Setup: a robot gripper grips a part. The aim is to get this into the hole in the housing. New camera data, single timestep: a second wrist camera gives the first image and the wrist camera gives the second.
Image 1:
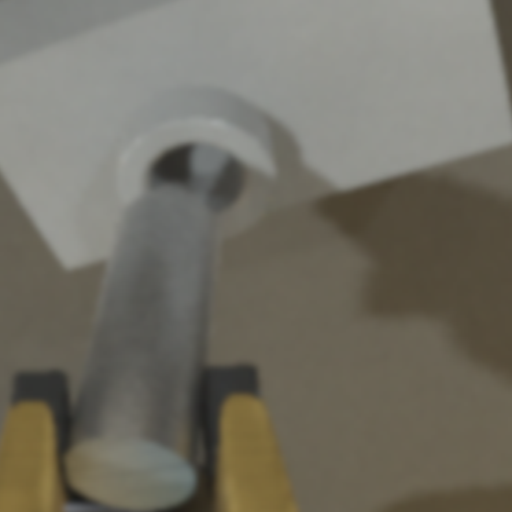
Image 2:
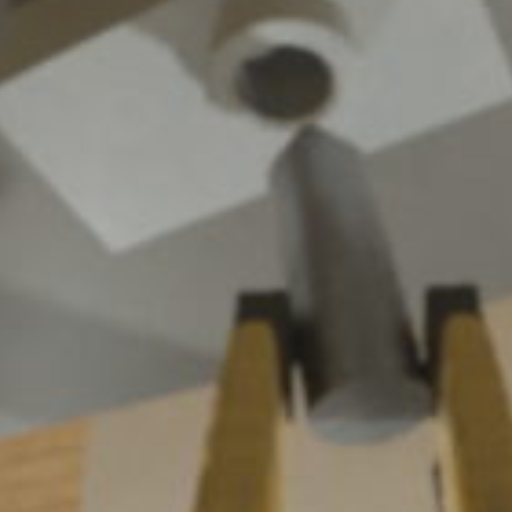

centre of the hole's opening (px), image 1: (196, 185)
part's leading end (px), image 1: (175, 193)
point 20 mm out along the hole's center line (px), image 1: (197, 253)
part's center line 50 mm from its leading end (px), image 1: (140, 401)
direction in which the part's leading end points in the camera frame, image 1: [0.10, -0.69, 0.72]
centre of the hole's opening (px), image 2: (284, 88)
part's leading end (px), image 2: (309, 136)
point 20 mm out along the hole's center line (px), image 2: (287, 155)
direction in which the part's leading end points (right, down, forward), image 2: [-0.21, -0.68, 0.70]
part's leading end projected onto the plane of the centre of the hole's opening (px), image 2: (307, 107)
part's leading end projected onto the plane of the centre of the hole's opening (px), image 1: (175, 164)
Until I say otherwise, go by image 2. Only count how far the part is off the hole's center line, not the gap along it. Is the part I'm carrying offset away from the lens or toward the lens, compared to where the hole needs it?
It's offset away from the lens.
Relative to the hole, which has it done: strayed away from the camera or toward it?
away
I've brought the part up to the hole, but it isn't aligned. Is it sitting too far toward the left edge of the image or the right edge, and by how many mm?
The right edge, 4.3 mm
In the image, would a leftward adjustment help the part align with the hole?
Yes
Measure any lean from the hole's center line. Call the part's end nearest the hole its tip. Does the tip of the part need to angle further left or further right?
Further right
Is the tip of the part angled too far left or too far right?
Too far left
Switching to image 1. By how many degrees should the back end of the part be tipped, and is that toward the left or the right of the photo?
5°, toward the right.
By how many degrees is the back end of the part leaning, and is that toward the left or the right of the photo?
5°, toward the left.
